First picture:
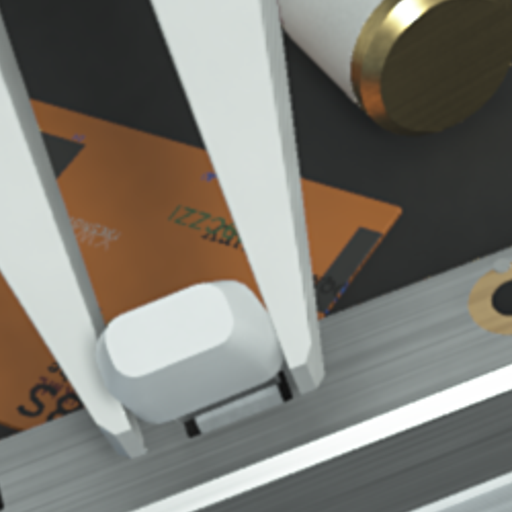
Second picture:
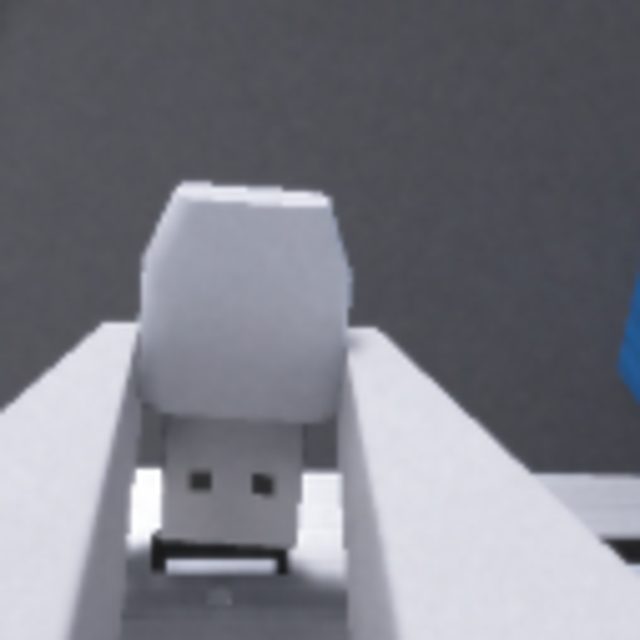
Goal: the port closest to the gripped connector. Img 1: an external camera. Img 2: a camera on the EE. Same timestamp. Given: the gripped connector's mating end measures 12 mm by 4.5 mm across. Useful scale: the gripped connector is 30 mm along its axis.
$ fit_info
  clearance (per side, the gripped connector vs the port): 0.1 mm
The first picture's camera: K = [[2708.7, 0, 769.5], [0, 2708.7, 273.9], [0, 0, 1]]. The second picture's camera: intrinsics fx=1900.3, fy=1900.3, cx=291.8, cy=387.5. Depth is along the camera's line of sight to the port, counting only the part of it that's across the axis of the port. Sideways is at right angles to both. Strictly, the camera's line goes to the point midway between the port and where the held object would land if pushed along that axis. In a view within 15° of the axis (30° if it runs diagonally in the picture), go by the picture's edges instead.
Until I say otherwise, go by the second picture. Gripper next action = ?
Tilt the gripped connector's upper end 3° left and 30° toward the camera, pivoting on its leading end. Move the gripped connector 0.6 mm left and 0.6 mm away from the camera. Then slide it straight in.
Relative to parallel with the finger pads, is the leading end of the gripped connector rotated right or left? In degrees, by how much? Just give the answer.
3° left
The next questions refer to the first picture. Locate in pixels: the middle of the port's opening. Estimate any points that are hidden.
[236, 404]
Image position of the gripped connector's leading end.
[222, 385]
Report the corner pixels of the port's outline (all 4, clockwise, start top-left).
[178, 409], [283, 369], [294, 398], [188, 439]
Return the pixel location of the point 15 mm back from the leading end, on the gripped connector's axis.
[197, 359]
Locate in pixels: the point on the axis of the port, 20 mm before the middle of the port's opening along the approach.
[184, 286]
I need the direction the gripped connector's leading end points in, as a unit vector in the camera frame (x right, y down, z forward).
[-0.02, 0.22, 0.97]
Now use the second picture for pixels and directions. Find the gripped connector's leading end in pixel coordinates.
[227, 536]
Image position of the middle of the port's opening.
[220, 551]
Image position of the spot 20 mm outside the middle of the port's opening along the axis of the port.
[222, 394]
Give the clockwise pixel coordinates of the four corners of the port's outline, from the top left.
[151, 529], [290, 531], [290, 574], [149, 572]
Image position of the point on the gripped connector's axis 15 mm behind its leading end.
[239, 370]
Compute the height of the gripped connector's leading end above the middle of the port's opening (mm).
2.9
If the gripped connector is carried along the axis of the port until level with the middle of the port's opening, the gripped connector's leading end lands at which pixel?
[226, 557]
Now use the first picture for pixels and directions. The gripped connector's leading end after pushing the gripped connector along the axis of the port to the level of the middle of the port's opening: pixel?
[230, 401]
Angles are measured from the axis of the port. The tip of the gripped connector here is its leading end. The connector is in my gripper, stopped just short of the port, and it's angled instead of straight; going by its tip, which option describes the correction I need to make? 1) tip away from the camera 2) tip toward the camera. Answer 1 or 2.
2
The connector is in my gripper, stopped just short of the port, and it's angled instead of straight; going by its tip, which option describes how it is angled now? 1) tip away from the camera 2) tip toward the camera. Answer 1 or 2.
1
